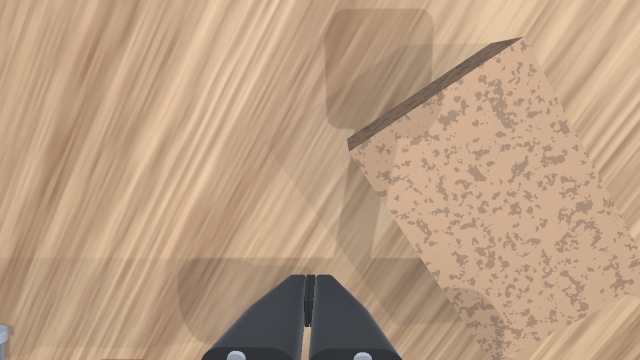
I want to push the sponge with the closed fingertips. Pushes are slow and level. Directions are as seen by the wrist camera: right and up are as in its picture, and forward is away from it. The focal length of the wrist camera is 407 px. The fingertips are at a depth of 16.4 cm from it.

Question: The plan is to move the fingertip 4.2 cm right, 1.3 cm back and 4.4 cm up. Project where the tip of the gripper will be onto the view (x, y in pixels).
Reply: (423, 176)

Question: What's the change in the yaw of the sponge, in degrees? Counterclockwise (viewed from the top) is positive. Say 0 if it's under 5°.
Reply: -25

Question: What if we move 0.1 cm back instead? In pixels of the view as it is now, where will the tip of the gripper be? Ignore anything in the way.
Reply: (311, 287)

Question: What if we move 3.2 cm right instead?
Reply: (390, 286)

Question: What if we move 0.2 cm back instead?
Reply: (311, 287)

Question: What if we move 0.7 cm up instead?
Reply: (311, 270)
